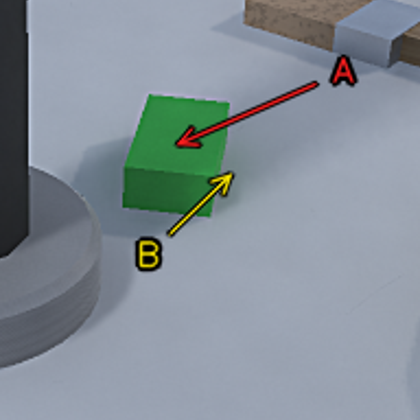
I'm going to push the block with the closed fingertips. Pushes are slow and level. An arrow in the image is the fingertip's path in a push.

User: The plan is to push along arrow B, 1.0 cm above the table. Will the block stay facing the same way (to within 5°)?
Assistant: No.
